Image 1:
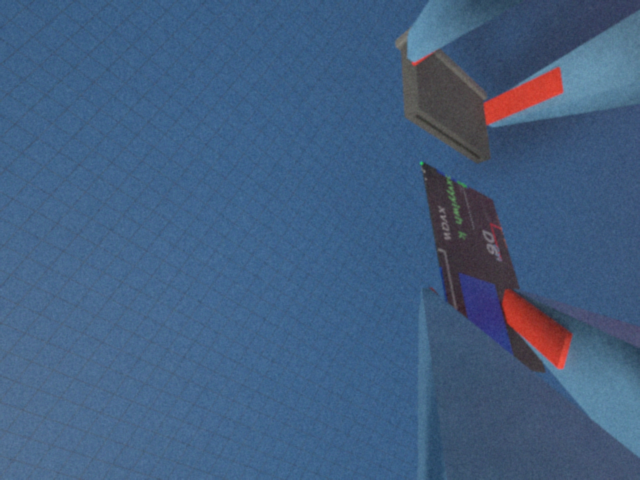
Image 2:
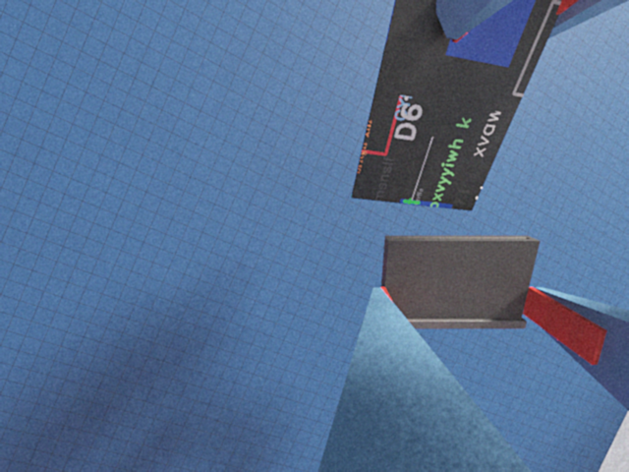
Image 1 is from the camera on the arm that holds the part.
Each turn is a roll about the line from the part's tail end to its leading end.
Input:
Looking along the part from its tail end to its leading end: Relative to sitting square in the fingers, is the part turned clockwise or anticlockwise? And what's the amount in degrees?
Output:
31.3 degrees clockwise
